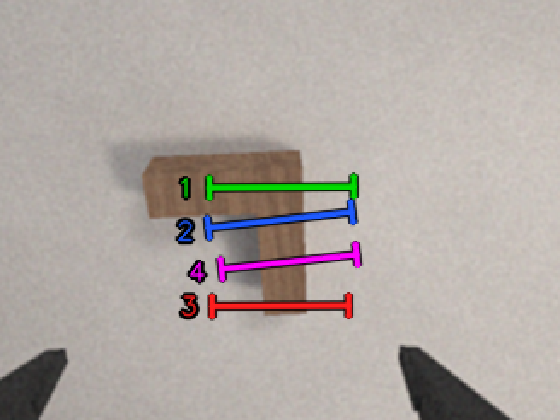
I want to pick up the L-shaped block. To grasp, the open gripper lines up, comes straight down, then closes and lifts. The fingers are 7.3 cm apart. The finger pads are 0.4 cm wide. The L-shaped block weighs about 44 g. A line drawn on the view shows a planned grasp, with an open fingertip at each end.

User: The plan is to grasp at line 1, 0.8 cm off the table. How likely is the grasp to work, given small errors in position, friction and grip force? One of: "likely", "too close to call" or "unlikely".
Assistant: unlikely
